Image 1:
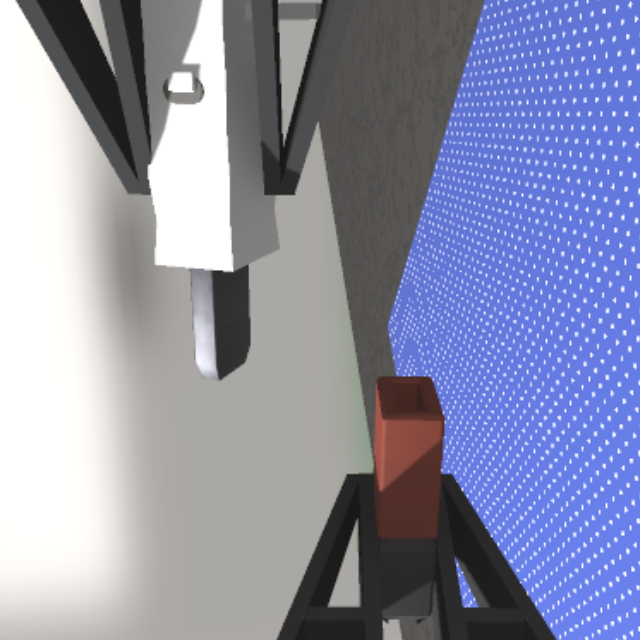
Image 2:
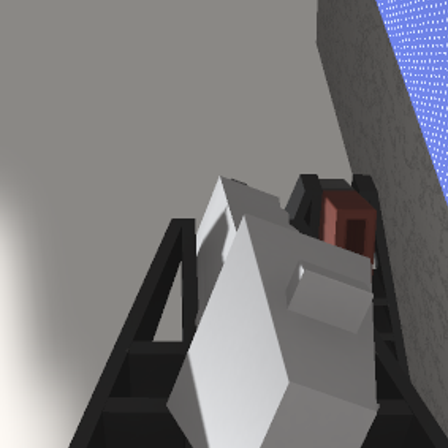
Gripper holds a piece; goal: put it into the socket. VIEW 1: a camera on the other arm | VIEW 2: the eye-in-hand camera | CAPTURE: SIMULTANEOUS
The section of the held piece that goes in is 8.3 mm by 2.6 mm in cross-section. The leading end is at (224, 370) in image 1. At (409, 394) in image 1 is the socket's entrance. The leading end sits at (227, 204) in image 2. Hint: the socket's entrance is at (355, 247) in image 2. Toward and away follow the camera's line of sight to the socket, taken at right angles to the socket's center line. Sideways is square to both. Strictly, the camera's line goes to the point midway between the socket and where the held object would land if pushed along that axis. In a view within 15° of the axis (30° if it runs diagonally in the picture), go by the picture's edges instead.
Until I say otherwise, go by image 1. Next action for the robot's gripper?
Twist the piece 20° anticlockwise, as seen from its rear end. Move the piece 1.90 cm to the right and 0.69 cm nearer to the camera. Then push it straight in.
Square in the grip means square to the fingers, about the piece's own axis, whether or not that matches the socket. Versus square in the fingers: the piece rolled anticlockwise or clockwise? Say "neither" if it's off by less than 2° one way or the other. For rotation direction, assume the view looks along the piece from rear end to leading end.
clockwise
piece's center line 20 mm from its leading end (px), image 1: (216, 175)
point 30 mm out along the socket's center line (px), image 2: (413, 323)
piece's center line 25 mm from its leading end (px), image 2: (242, 254)
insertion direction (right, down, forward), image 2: [0.02, -0.25, 0.97]
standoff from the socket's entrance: 0.01 cm
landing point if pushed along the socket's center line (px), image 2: (227, 203)
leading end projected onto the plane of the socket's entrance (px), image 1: (224, 371)
